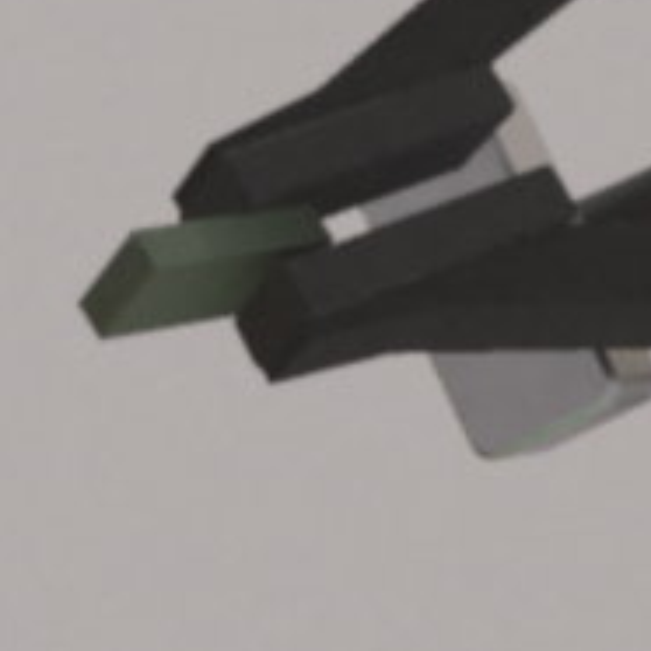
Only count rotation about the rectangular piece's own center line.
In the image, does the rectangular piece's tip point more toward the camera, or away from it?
toward
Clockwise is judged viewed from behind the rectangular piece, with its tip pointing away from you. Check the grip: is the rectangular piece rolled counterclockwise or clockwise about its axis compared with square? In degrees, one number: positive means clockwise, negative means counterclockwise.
10
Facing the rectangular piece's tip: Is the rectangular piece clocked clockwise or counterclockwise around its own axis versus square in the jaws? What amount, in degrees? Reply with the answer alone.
counterclockwise, 10°
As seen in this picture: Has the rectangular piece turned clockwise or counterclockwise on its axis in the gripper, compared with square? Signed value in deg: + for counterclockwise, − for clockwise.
10
